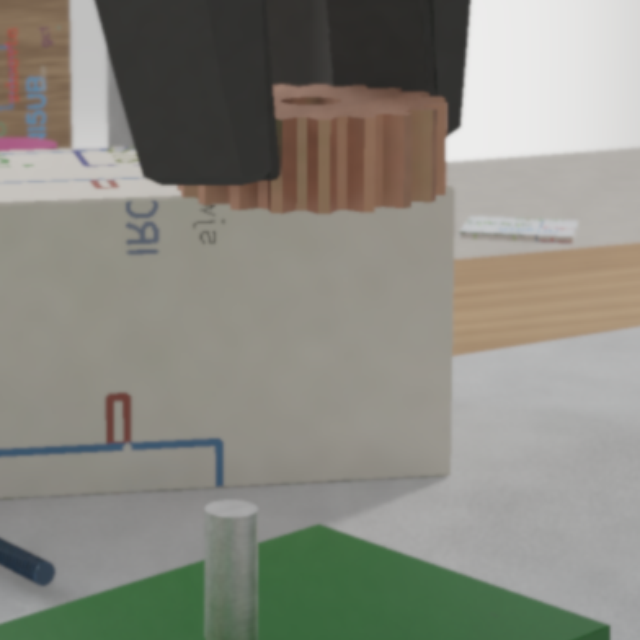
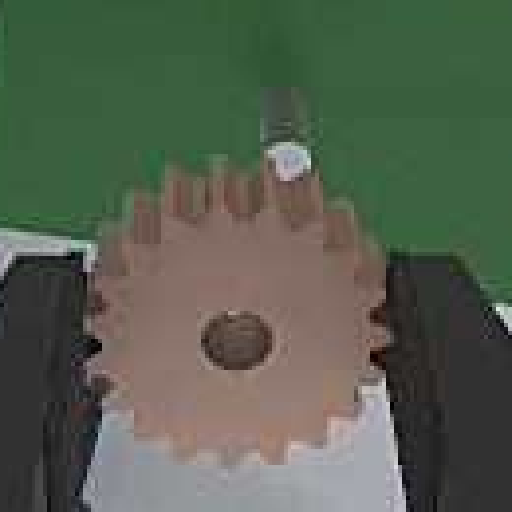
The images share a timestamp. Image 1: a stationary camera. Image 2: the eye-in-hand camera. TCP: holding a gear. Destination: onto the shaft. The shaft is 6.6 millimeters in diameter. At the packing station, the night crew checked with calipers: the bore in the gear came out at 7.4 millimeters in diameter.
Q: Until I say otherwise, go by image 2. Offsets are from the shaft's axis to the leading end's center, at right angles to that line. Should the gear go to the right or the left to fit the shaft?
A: It should go to the right.

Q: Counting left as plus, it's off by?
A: 8 mm

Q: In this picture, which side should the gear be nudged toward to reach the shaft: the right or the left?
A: It should be nudged toward the right.

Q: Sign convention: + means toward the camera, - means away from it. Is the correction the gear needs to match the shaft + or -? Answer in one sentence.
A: The correction is -.

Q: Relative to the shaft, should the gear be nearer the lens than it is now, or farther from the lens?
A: Farther

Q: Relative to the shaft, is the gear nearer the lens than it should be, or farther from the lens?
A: Nearer
